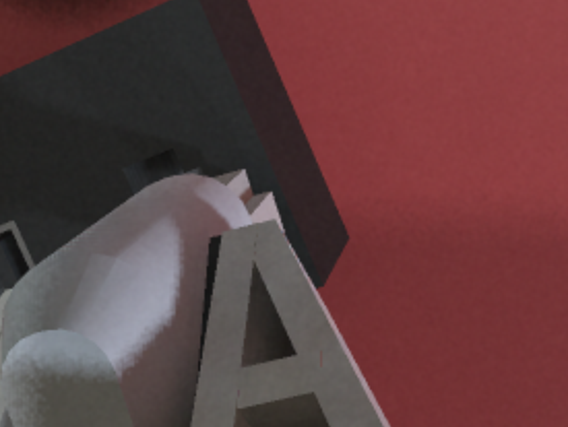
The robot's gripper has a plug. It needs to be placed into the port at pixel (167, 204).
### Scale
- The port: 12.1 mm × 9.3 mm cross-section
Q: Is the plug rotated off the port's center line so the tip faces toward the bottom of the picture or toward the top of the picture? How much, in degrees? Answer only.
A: down, 2°

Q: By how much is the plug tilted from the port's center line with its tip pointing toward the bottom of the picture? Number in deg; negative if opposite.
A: 2

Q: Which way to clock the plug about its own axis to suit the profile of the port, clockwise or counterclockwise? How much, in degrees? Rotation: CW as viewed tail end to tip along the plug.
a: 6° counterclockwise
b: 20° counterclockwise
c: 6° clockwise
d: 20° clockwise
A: a

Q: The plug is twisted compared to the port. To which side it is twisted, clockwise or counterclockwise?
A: Clockwise

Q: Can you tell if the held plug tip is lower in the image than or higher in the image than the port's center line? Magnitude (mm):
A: lower, 0.6 mm

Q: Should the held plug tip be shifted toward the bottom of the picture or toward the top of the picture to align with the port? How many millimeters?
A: up, 0.6 mm

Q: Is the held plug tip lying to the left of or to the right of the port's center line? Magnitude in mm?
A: right, 9.3 mm
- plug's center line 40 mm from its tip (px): [109, 363]
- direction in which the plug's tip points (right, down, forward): [0.15, -0.14, 0.98]
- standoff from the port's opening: 3.9 mm
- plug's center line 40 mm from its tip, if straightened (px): [87, 377]
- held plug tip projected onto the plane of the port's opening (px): [242, 213]
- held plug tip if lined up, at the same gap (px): [156, 213]
